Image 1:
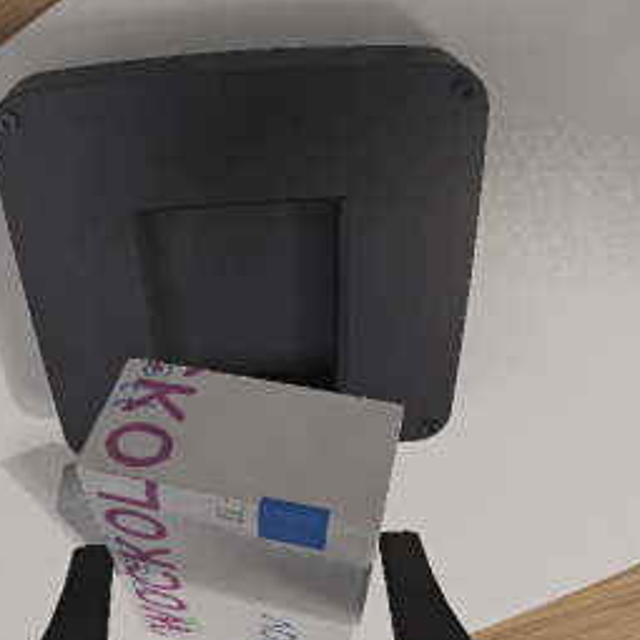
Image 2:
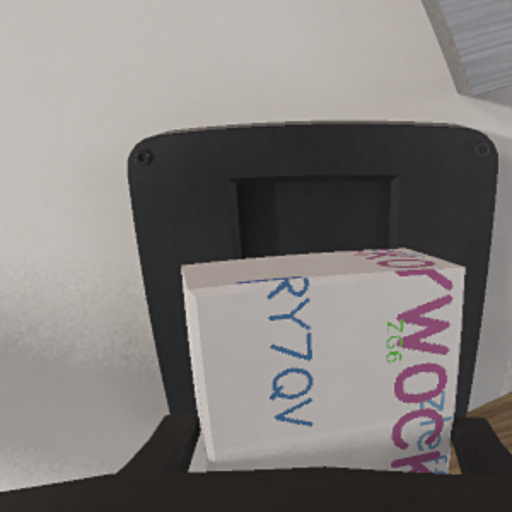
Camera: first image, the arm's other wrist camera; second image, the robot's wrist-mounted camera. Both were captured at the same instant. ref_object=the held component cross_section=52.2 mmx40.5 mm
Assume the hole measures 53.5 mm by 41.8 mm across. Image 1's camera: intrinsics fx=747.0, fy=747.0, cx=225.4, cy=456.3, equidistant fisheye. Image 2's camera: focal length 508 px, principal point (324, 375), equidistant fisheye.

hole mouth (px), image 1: (249, 316)
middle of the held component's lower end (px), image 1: (268, 480)
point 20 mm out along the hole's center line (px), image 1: (253, 369)
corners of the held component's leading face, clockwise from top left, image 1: (138, 359), (397, 404), (367, 574), (179, 533)
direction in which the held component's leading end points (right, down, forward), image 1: [0.29, -0.78, 0.56]
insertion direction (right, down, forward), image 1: [-0.02, -0.69, 0.73]
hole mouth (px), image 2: (315, 275)
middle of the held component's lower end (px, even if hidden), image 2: (303, 391)
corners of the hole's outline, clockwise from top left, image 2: (234, 185), (391, 182), (385, 356), (250, 358)
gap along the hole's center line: 54.9 mm
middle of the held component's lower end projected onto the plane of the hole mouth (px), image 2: (311, 283)
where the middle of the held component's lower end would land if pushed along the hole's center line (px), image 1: (253, 307)
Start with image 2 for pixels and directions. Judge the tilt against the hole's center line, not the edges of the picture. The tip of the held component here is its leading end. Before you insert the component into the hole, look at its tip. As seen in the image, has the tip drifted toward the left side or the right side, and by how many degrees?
The left side, 17 degrees
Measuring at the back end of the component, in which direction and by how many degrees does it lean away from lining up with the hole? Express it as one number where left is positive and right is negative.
-17°
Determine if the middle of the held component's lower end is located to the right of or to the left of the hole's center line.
left
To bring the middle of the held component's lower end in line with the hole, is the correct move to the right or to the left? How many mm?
right, 1.0 mm
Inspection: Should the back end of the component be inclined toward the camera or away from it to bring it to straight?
The back end should be inclined 11° away from the camera.
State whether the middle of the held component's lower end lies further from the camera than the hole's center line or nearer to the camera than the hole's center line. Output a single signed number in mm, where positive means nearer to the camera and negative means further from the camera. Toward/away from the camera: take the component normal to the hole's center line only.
-2.6
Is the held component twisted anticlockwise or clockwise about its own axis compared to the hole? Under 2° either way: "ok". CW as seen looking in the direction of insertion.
ok
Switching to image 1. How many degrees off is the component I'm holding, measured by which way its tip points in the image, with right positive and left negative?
18°
